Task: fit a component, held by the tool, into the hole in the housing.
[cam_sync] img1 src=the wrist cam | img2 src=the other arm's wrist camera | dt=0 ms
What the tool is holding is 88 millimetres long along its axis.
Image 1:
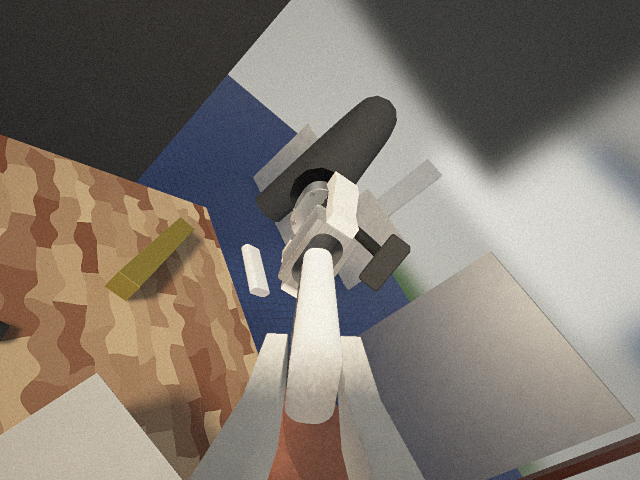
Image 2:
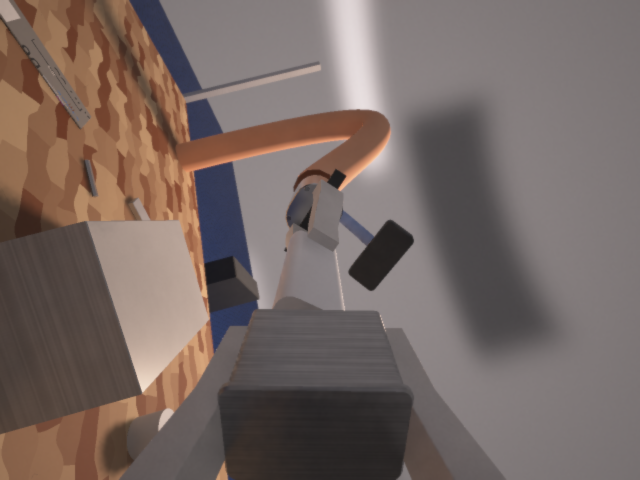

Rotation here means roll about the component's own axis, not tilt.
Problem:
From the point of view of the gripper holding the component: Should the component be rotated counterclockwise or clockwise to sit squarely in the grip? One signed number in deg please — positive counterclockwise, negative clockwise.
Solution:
4
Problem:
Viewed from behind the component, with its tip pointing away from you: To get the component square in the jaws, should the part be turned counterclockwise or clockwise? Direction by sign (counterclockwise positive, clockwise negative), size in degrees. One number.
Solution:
4
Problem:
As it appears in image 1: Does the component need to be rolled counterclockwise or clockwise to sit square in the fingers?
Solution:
Counterclockwise
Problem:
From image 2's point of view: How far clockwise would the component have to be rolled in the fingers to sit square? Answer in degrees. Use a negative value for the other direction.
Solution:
4
